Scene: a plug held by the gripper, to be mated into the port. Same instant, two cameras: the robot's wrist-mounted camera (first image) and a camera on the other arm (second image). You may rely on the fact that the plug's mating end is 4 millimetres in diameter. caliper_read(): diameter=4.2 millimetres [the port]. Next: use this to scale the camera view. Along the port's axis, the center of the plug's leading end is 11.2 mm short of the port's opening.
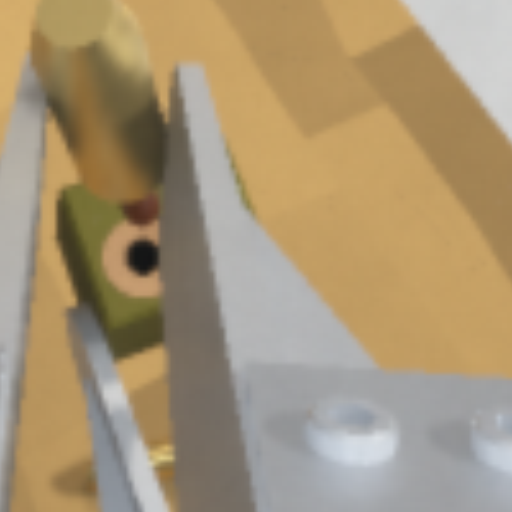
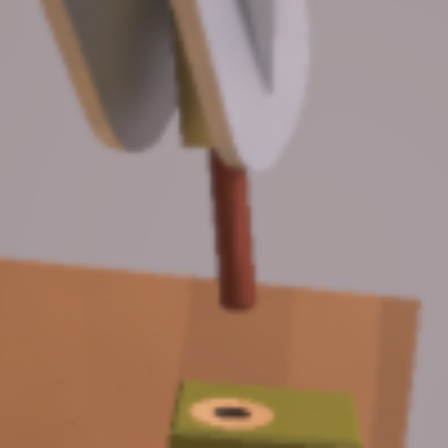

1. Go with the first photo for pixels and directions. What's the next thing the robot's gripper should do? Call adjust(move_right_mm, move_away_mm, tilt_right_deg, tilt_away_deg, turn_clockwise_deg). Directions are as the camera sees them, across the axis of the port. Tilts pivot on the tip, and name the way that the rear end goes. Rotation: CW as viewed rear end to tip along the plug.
adjust(1.3, -1.8, 9, 2, 0)
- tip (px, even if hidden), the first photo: (142,210)
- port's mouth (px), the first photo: (143,257)
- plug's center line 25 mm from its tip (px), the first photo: (115,131)
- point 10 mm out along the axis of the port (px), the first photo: (149,232)
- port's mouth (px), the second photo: (231,413)
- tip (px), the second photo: (239,309)
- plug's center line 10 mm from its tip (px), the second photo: (231,217)
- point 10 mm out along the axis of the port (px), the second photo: (238,325)
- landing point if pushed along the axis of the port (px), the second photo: (231,406)
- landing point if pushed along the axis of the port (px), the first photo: (135,238)
